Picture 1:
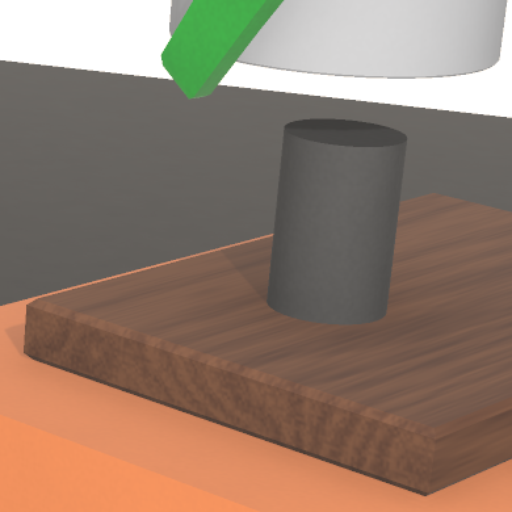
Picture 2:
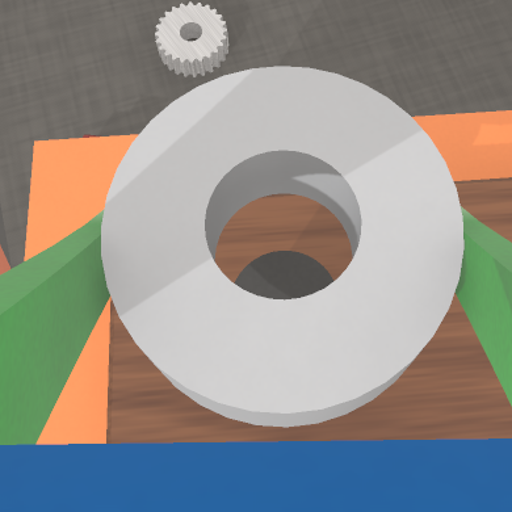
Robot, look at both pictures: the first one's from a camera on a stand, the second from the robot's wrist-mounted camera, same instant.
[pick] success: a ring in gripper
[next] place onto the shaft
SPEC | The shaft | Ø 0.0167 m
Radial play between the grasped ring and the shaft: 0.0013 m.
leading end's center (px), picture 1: x=332, y=44
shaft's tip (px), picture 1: x=345, y=132
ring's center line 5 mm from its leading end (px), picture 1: x=336, y=7
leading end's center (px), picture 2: x=283, y=257
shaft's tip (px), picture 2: x=284, y=303
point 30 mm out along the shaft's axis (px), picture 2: x=283, y=241
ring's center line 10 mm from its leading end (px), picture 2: x=283, y=234
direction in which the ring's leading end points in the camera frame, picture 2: [-0.02, 0.45, 0.89]
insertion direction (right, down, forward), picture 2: [-0.02, 0.45, 0.89]
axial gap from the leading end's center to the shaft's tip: 11.4 mm
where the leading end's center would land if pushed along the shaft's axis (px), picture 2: x=284, y=279
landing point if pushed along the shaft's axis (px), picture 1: x=323, y=127
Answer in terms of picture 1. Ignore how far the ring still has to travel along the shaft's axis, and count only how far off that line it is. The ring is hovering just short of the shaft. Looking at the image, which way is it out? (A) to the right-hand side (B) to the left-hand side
B
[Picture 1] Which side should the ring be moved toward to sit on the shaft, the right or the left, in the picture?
right
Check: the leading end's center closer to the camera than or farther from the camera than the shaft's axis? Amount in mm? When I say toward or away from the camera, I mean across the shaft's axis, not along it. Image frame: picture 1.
2.2 mm farther
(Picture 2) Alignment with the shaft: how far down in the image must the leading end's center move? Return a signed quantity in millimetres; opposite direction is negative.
3.7
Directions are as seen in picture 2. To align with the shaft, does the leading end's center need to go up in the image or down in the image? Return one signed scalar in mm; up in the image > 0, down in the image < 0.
-3.7
